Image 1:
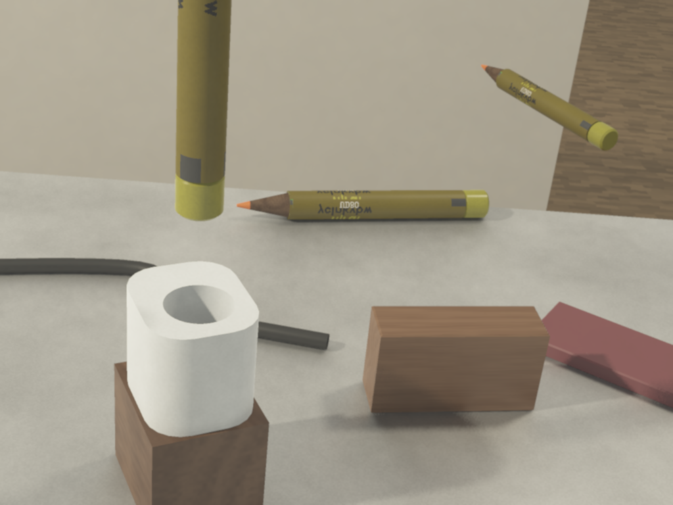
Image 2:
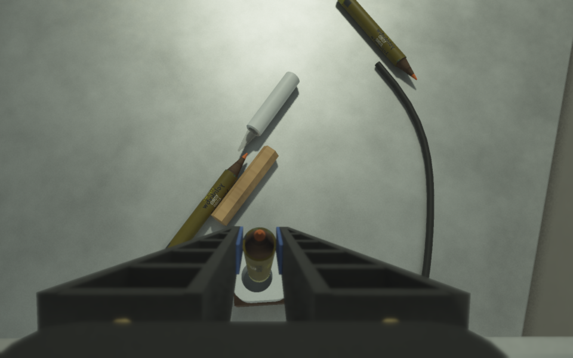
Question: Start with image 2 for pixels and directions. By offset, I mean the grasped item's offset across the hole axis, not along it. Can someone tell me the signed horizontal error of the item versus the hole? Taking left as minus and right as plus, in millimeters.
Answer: +1.7 mm
